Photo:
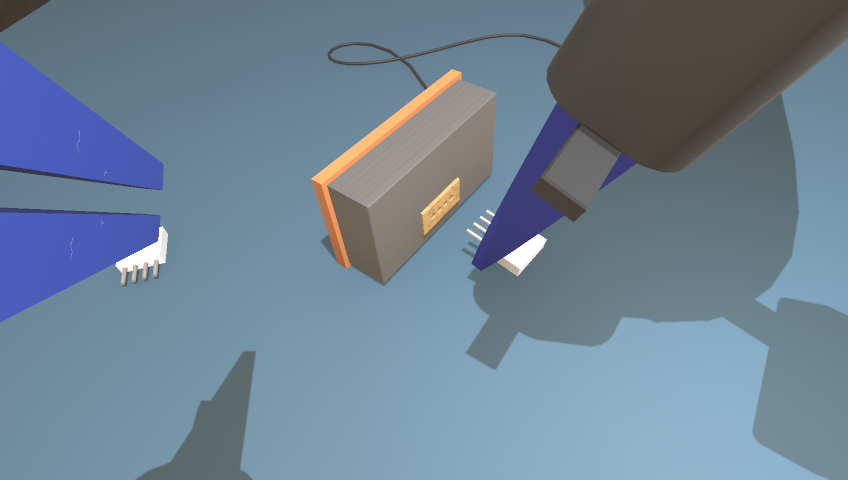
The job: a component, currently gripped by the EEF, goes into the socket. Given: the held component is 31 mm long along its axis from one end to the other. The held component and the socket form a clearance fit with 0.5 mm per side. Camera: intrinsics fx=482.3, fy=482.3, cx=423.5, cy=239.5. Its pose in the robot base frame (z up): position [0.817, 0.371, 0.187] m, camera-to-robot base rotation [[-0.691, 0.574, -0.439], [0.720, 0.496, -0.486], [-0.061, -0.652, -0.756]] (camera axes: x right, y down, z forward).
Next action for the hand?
Swing the component's back end 8° up in the image and 4° closer to the camera, pivoting on its tip. Shift the component 1.5 mm down in the image and 1.8 mm farther from the camera. Then push it straight in.
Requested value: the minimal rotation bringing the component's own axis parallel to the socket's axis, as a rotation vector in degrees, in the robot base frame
[8, 1, 3]
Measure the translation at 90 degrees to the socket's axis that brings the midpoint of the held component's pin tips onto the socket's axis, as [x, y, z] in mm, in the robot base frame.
[0.1, 0.0, -2.4]
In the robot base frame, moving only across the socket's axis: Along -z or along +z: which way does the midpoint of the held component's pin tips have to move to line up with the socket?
-z
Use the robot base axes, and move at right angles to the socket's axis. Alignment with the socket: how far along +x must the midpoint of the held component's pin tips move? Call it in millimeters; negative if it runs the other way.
0.1
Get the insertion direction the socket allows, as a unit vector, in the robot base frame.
[0.11, -0.99, 0.00]
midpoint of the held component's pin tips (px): x=477, y=220
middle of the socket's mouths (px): x=442, y=206
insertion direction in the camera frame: [-0.79, -0.43, 0.44]
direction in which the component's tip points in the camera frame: [-0.76, -0.55, 0.35]
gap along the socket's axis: 20.4 mm
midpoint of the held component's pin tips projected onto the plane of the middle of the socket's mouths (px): x=442, y=203
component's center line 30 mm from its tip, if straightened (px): x=534, y=248
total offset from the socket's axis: 2.4 mm
